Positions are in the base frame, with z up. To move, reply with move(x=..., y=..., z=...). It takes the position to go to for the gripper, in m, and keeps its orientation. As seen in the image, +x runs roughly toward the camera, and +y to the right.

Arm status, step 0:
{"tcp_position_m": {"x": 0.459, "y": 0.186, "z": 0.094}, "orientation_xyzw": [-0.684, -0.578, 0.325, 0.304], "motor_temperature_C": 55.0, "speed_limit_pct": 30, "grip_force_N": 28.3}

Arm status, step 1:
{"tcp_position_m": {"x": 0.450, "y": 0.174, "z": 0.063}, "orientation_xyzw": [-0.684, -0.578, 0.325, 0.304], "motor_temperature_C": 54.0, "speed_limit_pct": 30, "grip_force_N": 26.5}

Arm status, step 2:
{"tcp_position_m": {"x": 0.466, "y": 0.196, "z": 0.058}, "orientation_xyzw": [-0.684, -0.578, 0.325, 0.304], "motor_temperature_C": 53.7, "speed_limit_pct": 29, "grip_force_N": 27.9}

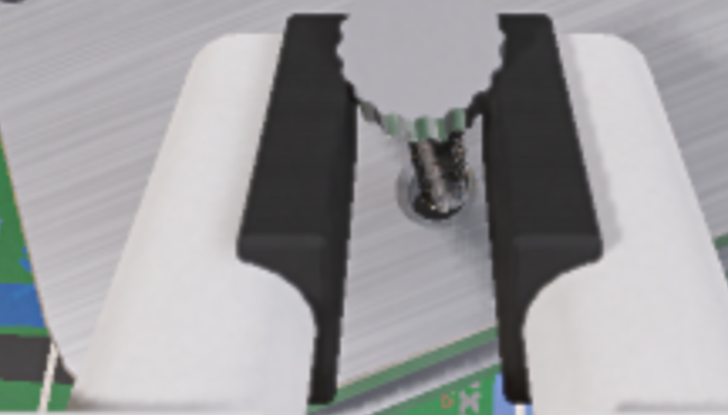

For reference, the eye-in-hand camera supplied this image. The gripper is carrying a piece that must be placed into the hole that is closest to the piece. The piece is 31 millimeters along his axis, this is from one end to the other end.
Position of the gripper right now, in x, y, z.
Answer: {"x": 0.466, "y": 0.196, "z": 0.058}
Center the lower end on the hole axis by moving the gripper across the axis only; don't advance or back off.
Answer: move(x=0.465, y=0.195, z=0.058)
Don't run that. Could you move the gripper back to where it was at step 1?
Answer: move(x=0.450, y=0.174, z=0.063)
